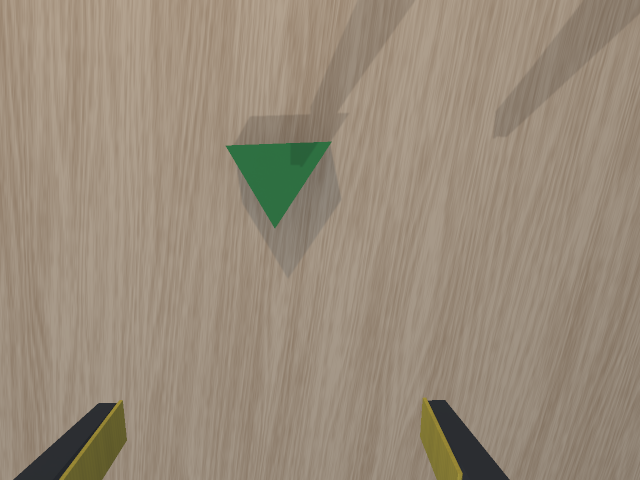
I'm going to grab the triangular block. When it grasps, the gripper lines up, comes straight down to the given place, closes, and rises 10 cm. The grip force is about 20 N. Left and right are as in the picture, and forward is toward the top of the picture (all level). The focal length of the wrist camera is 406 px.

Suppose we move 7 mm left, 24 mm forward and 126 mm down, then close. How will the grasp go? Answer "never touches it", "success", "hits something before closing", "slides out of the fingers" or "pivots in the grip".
never touches it

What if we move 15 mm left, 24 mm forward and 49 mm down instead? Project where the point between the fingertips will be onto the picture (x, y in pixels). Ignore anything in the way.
(246, 291)

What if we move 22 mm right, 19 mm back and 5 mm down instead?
(343, 458)

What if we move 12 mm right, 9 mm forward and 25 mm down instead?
(312, 351)

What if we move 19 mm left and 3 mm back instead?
(213, 427)
